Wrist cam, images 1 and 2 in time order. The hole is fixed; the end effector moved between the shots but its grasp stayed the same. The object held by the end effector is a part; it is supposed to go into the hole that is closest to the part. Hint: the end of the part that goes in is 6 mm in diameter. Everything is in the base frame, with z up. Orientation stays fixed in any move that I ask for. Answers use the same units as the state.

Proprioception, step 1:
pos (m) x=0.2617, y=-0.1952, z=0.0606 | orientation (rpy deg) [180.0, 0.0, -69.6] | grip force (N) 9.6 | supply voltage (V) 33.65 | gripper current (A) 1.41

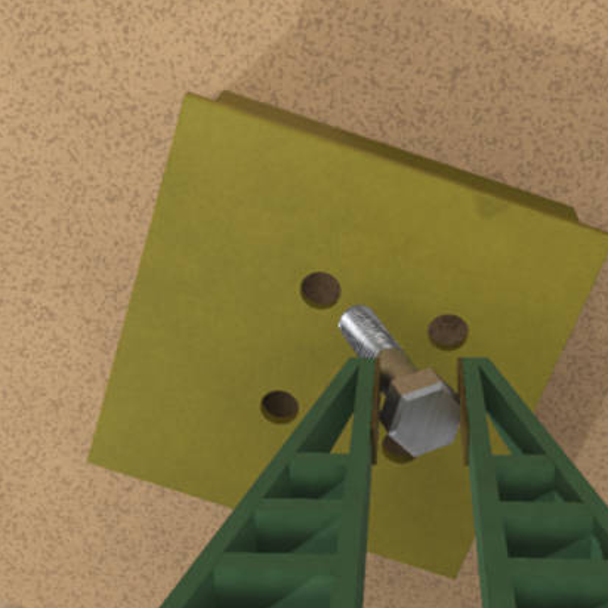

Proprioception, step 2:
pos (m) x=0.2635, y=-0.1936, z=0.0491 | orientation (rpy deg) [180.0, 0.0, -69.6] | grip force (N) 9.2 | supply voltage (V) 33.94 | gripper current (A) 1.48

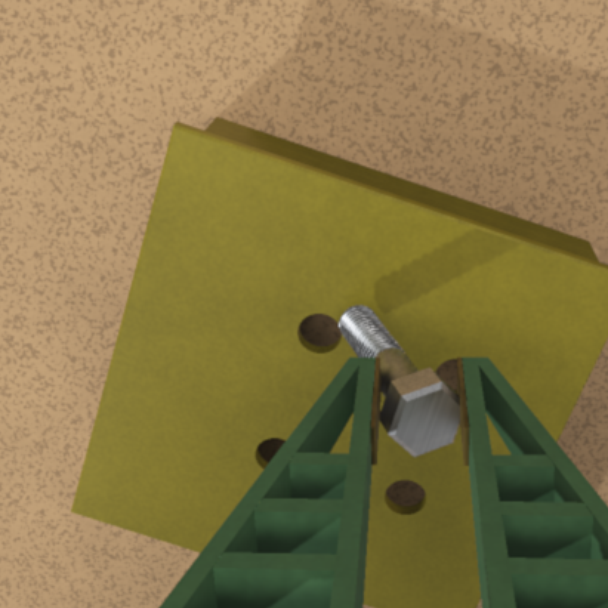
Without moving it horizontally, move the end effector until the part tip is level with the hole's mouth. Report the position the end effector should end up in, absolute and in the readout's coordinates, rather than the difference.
x=0.2635, y=-0.1936, z=0.0462
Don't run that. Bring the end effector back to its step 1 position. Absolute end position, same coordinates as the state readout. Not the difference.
x=0.2617, y=-0.1952, z=0.0606
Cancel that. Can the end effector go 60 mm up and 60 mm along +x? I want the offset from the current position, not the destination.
x=0.0600, y=0.0000, z=0.0600
